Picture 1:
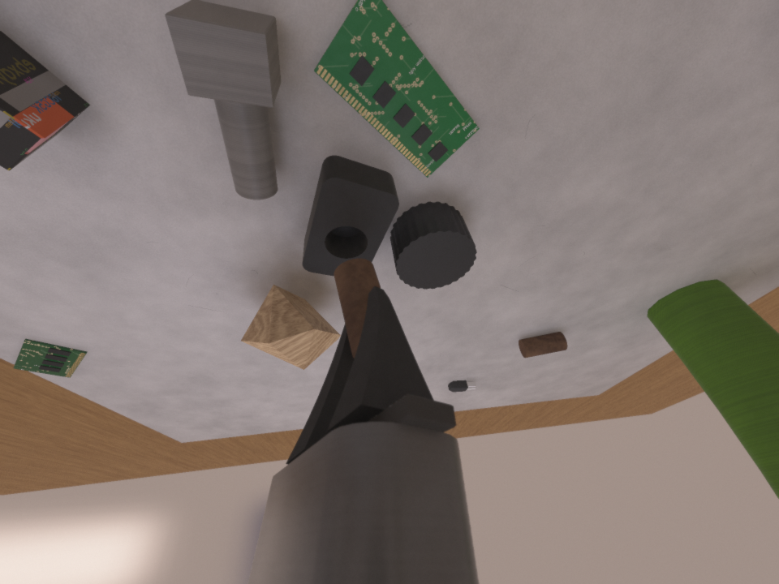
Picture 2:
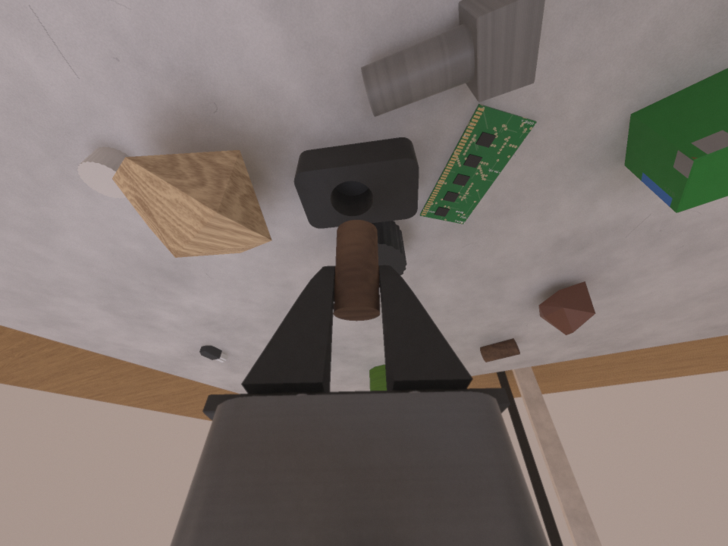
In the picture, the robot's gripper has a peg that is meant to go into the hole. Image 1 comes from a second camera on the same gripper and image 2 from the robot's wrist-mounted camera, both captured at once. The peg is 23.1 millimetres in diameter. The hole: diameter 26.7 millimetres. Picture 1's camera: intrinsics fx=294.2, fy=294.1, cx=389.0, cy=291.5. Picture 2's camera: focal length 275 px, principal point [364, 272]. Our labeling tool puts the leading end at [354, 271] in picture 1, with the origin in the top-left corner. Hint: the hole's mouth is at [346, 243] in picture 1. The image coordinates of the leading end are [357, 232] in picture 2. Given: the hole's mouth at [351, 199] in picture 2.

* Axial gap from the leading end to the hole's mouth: 26.1 mm
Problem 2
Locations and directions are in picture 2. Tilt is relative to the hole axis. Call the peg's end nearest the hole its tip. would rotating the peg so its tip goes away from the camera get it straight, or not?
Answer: yes
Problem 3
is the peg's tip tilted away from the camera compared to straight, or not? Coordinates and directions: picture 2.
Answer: no
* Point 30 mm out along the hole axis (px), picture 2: [351, 233]
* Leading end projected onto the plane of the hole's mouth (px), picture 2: [356, 203]
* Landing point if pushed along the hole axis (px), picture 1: [352, 241]
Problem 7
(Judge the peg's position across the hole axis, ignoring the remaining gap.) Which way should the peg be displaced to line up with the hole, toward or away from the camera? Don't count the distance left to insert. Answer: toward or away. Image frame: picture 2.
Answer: toward
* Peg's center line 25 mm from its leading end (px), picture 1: [364, 308]
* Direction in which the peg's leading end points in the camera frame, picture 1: [-0.28, -0.81, 0.52]
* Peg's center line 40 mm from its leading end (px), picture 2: [357, 297]
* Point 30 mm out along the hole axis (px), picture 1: [348, 278]
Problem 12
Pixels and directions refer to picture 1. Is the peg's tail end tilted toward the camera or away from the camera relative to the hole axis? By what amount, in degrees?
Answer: Away, 5.6 deg
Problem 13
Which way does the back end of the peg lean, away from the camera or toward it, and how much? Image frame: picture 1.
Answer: Away from the camera, 5.6 degrees.
